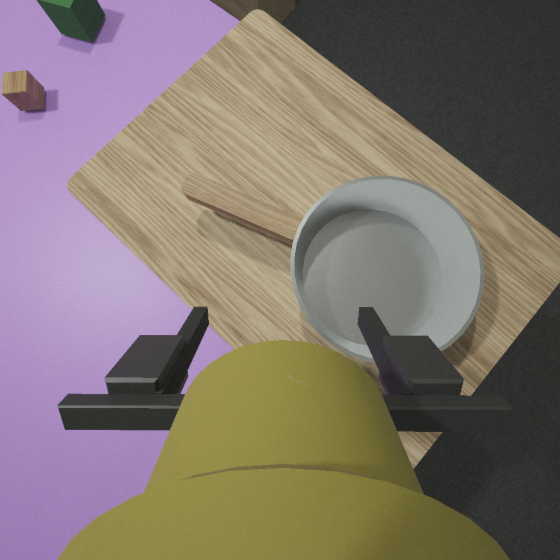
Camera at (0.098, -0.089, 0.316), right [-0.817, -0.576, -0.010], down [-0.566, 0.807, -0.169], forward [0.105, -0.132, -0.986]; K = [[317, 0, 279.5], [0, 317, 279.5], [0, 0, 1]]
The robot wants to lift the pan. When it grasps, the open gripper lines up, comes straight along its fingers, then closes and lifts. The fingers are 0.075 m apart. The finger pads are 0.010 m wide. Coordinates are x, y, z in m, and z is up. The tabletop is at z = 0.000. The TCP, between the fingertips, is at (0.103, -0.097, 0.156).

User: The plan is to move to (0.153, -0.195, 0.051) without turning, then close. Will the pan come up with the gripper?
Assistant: No

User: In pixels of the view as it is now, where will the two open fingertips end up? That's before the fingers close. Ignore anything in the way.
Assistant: (258, 198) and (343, 198)

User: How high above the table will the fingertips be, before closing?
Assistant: 0.051 m
